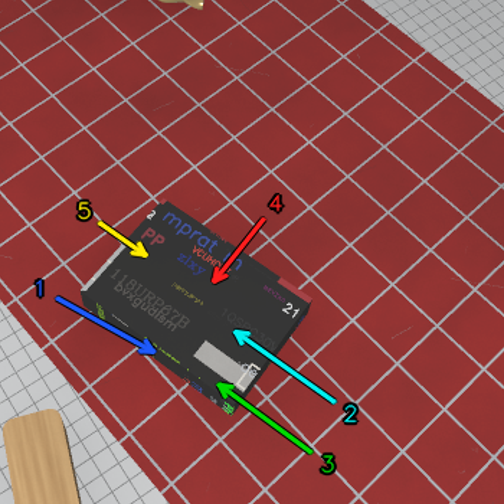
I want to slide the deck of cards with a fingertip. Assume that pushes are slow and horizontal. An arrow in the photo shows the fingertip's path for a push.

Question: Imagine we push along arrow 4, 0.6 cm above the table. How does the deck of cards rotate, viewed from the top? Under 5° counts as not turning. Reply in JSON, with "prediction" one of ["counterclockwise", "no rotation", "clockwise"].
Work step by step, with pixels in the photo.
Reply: The push goes from (263, 219) to (214, 281).
In the photo, it goes mostly down.
The center of mass is at (196, 302).
The push's line passes through the center of mass.
Pushing down, through the center of mass, slides it with almost no turn.
Answer: {"prediction": "no rotation"}
